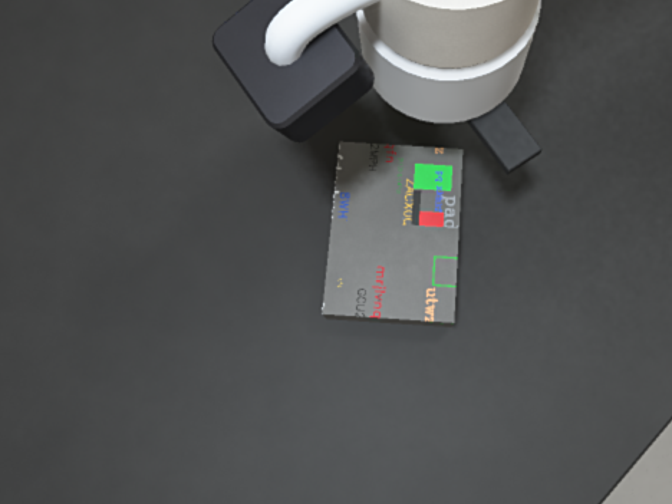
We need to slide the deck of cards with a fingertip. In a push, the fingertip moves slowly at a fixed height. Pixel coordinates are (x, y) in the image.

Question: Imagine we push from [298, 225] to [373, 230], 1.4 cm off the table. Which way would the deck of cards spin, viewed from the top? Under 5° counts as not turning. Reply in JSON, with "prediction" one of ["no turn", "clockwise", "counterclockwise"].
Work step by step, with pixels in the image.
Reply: In the image, it goes mostly right.
The center of mass is at [395, 233].
The push's line passes through the center of mass.
Pushing right, through the center of mass, slides it with almost no turn.
Answer: {"prediction": "no turn"}
